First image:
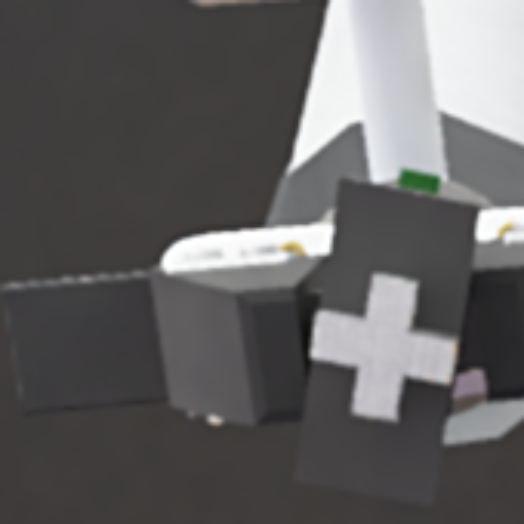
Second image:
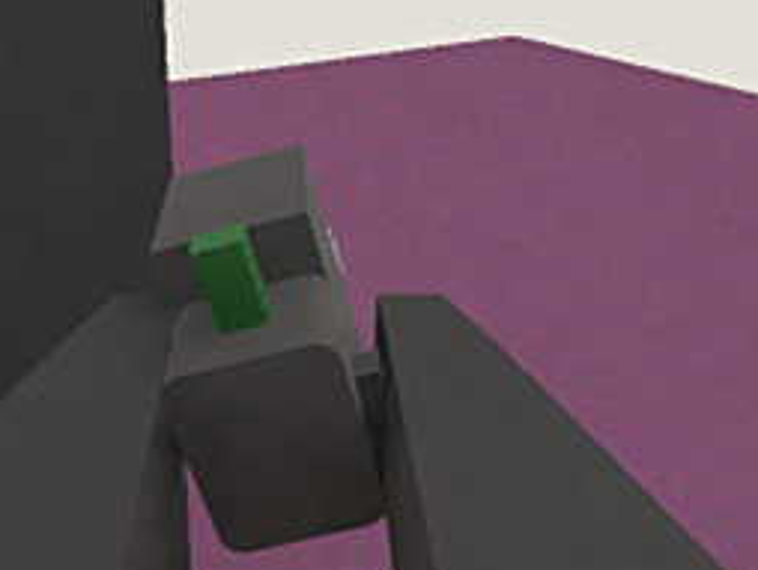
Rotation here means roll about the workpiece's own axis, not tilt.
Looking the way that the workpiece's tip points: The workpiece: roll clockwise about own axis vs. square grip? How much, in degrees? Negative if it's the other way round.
-16
